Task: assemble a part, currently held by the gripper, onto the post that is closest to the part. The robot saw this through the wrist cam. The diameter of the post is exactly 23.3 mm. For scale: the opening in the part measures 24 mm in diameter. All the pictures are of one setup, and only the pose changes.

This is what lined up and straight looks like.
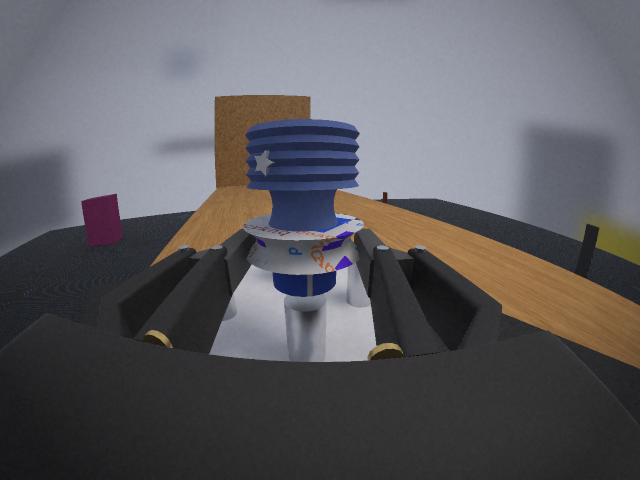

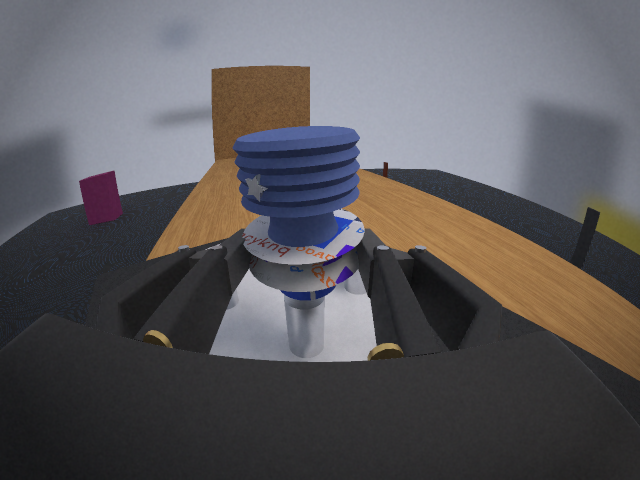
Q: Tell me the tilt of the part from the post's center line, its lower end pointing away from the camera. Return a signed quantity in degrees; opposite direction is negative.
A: +6

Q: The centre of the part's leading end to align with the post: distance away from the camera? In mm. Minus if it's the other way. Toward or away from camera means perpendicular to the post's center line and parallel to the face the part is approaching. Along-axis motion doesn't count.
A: +0.2

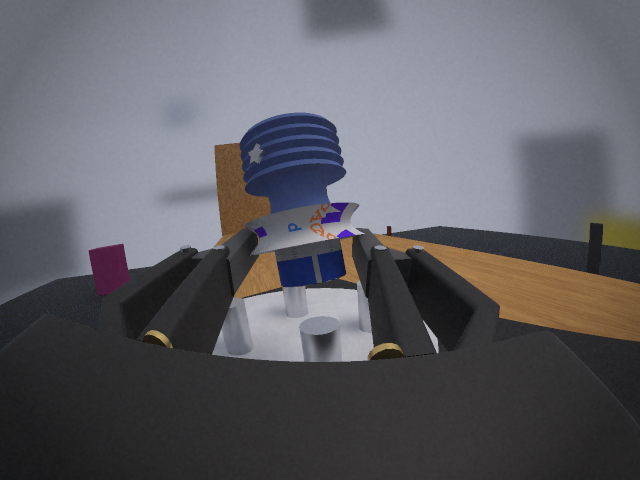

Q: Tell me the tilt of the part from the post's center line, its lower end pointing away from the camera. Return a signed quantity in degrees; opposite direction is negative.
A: -10

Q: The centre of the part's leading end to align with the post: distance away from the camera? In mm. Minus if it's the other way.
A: +10.6

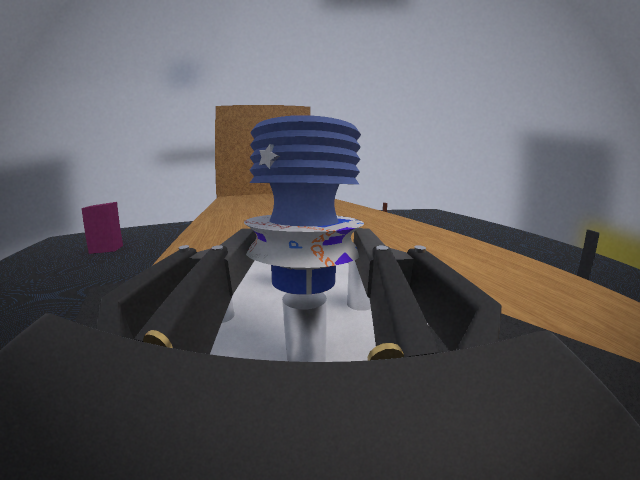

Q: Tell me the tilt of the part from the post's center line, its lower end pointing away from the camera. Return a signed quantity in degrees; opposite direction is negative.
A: -2

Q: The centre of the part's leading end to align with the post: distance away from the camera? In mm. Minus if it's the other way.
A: -2.3

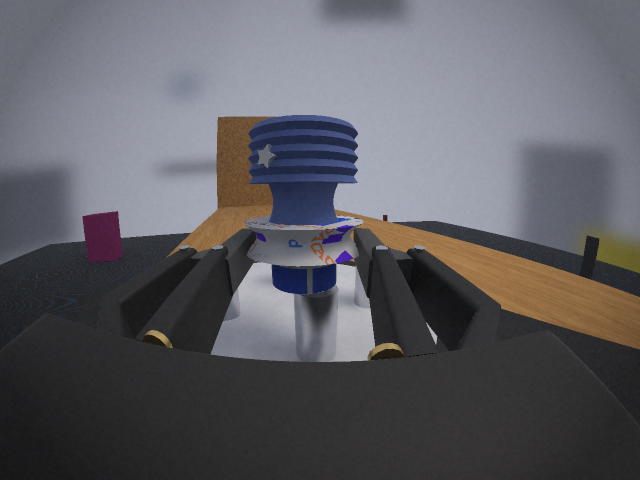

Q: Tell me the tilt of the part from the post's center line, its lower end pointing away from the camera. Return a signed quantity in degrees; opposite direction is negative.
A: 0

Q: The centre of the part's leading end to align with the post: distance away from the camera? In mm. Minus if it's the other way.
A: -0.6

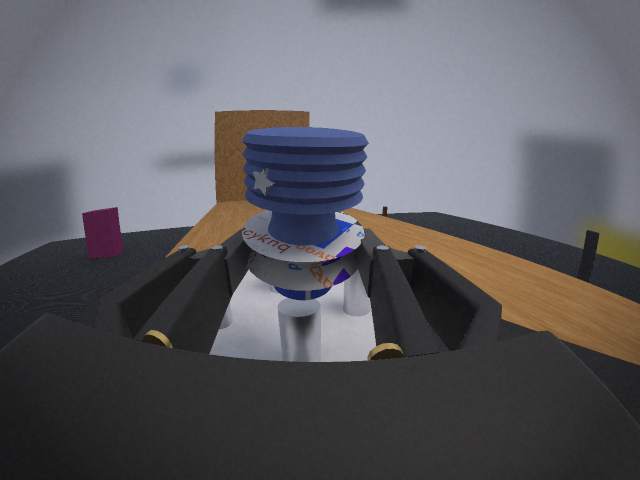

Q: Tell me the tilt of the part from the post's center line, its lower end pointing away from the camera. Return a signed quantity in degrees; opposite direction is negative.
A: +16

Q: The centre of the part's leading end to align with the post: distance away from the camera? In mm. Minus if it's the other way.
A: -6.0

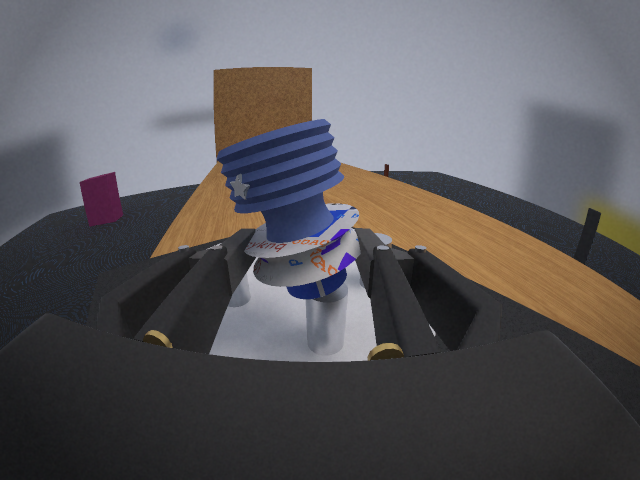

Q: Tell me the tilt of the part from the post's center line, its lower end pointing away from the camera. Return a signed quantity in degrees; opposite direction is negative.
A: +1

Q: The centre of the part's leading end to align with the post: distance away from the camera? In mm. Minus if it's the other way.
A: -1.1
